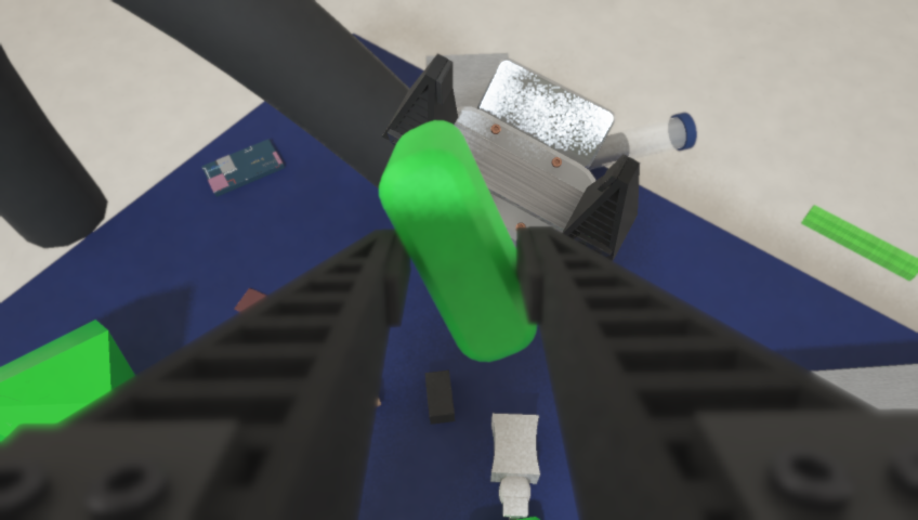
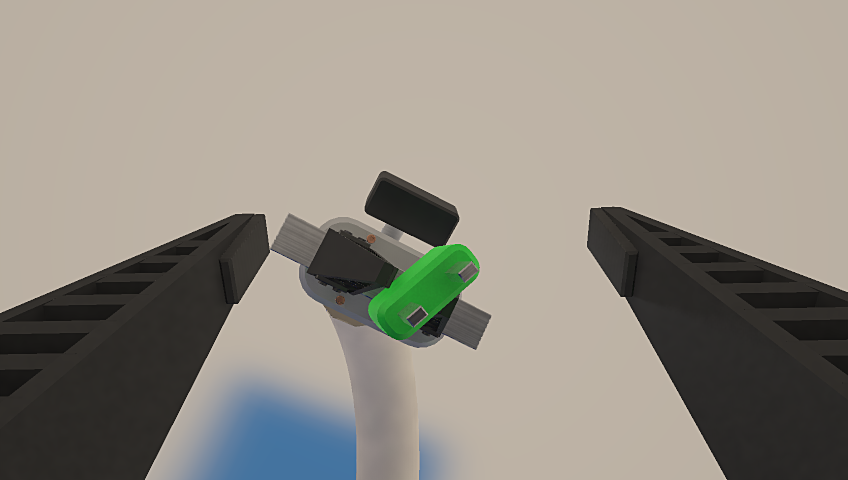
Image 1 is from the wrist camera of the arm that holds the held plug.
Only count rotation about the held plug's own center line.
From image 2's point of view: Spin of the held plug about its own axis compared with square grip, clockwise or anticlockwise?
Clockwise
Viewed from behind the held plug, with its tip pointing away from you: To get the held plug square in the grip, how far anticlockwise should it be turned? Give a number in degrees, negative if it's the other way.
-23.9
